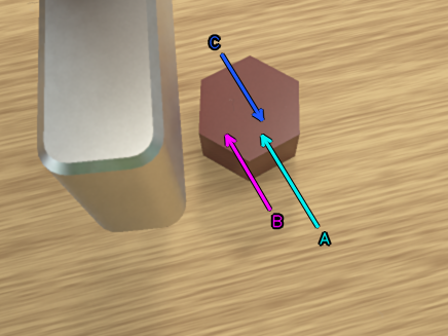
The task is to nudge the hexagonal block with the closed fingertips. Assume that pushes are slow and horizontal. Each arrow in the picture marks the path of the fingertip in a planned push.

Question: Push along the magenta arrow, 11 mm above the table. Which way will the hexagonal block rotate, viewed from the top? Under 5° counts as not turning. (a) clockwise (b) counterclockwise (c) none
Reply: a
